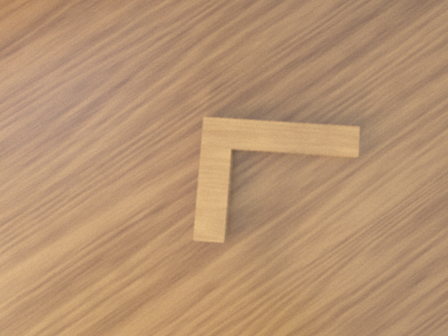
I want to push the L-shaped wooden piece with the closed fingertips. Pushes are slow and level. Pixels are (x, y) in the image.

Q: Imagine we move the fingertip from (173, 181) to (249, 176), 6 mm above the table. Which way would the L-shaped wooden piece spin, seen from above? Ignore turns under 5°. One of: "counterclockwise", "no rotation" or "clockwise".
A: counterclockwise

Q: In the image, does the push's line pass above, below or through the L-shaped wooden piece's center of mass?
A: Below it

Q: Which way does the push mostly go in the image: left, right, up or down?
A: right
